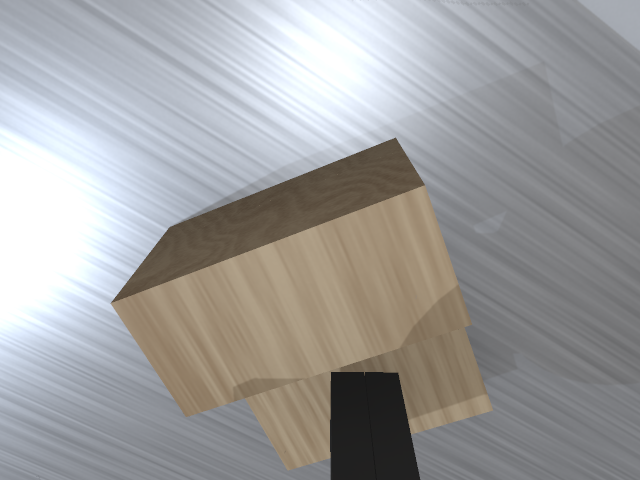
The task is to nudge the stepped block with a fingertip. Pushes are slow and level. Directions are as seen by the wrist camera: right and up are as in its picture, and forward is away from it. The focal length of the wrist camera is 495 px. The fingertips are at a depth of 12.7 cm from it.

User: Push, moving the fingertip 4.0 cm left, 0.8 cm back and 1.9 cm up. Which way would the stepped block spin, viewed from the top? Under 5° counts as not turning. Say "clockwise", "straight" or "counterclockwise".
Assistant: clockwise

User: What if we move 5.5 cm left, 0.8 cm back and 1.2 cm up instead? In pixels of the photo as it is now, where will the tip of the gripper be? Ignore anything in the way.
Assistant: (137, 363)

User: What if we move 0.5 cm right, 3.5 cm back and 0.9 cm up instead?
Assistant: (408, 416)
